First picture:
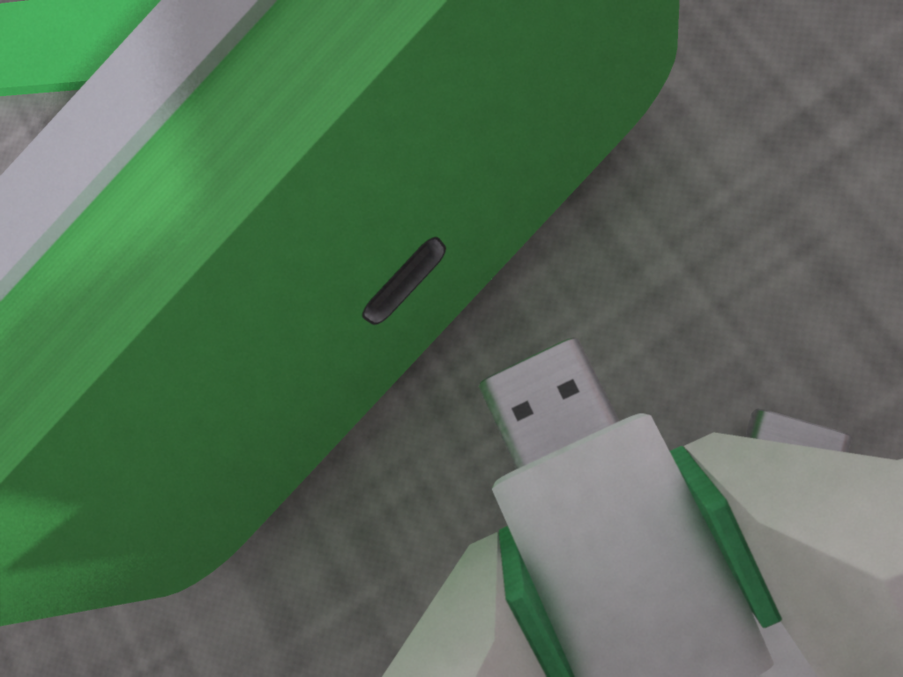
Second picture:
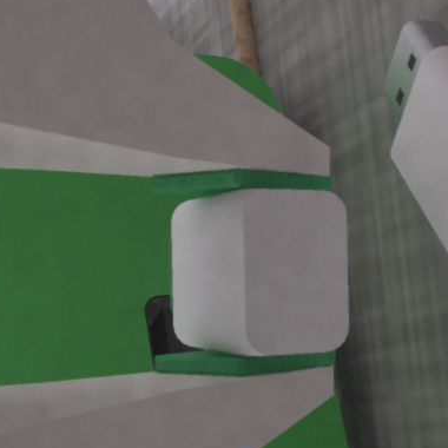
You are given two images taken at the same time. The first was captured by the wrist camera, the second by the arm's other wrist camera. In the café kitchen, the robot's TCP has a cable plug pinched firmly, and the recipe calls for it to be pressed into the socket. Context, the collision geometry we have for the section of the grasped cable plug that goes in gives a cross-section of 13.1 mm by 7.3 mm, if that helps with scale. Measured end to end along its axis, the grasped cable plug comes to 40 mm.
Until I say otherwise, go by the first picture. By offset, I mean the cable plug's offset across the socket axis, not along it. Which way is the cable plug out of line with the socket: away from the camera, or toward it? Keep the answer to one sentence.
It is out of line toward the camera.
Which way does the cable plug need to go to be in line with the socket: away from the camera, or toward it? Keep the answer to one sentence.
It needs to go away from the camera.
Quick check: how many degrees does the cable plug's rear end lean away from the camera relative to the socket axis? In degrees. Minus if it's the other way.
-1
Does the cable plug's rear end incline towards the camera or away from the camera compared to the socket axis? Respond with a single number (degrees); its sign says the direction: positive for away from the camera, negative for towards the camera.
-1
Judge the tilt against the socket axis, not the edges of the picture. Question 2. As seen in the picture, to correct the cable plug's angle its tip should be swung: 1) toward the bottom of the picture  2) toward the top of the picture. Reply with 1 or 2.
1
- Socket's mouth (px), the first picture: (404, 281)
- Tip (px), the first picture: (529, 364)
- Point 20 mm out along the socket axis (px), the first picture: (514, 384)
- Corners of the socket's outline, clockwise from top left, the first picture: (432, 234), (447, 252), (379, 325), (359, 312)
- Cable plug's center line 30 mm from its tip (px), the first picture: (644, 604)
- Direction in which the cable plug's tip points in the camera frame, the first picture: [-0.39, -0.87, 0.29]
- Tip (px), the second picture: (194, 273)
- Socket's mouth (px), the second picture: (175, 336)
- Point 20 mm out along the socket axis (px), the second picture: (210, 292)
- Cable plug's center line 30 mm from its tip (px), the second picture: (267, 272)
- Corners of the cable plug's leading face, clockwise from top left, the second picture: (168, 227), (218, 228), (220, 317), (170, 319)
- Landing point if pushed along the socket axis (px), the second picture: (161, 319)
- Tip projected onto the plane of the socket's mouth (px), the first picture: (416, 260)
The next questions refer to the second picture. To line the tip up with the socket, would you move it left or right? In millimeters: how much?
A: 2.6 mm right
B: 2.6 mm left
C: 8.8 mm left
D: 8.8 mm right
A
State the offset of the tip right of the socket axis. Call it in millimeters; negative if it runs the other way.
-2.6
